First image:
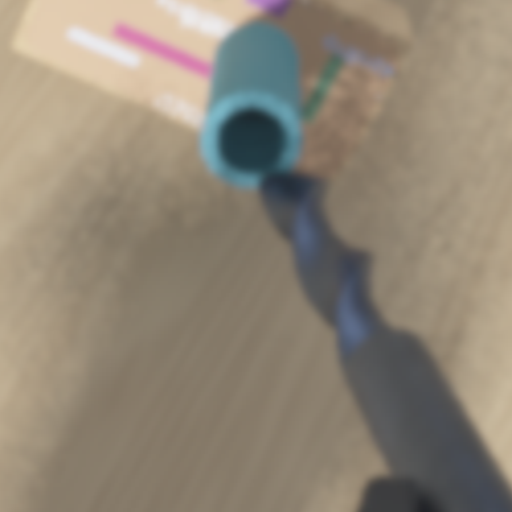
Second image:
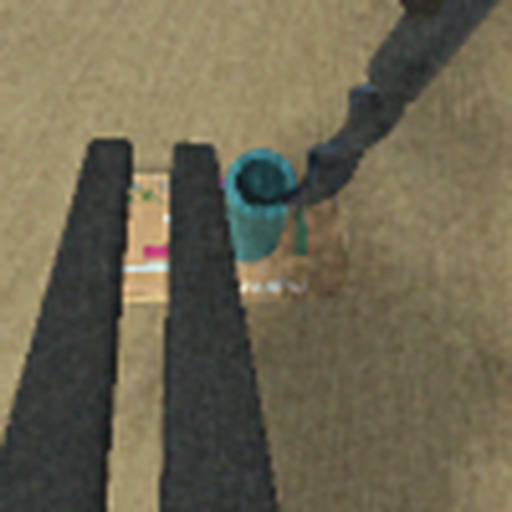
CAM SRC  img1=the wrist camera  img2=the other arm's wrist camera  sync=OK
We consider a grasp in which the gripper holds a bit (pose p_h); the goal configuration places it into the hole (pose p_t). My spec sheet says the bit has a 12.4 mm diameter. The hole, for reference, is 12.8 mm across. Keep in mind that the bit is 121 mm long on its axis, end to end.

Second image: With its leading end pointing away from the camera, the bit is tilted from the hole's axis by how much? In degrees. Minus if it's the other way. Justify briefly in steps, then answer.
If it were straight, the bit would be seen about 18° from end-on
It's seen about 26° from end-on
Its rear end leans 26 - 18 = 8° further from the camera, so its leading end points nearer to the camera
Final answer: -8

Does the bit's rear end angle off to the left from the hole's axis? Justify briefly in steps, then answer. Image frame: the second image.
Leading end at [302, 197]
50 mm back along its center line: [368, 113]
If it were straight, that would be at [329, 128]
The difference has a component of 32.6 px to the right
At about 4.87 px/mm, that's 32.6 / 4.87 = 6.7 mm
Its rear end leans asin(6.7 / 50) = 8° that way, so its leading end points to the left
Final answer: no

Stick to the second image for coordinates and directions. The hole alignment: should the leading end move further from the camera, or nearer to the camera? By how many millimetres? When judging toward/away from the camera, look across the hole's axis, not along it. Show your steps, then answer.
The second image: leading end at [302, 197], hole at [261, 183]
The first image: leading end at [291, 185], hole at [251, 140]
Let g be the gap along the axis, d the offset away from the second image's camera, and s the offset to the right in the second image
s ≈ 10.5 mm
In the second image it looks -0.7 mm out along the axis: 0.31 g + 0.95 d - 0.05 s = -0.7
In the first image it looks 7.5 mm out along the axis: 0.34 g - 0.69 d + 0.64 s = 7.5
Solving: g = 1.2 mm, d = -0.6 mm
Final answer: 0.6 mm further
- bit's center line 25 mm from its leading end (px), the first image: [321, 242]
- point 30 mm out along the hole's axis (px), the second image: [272, 143]
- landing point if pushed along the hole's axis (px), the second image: [301, 199]
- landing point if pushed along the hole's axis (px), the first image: [291, 182]
